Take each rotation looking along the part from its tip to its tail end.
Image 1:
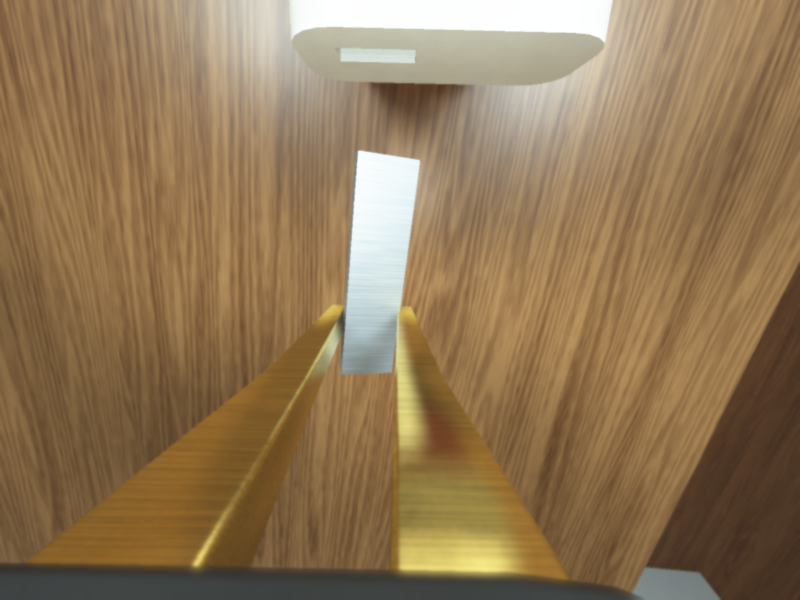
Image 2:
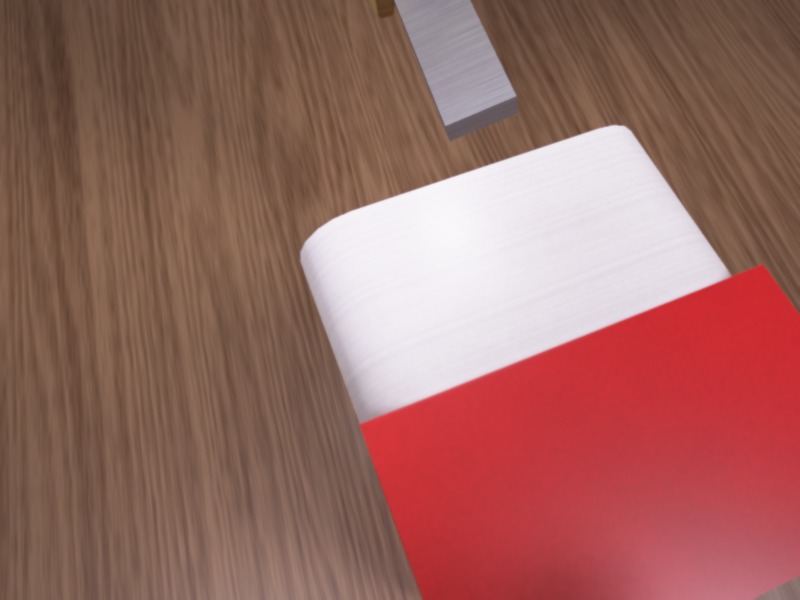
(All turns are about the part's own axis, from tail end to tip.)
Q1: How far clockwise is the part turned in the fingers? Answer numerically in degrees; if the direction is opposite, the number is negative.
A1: -15.7
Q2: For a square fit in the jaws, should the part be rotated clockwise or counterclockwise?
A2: clockwise
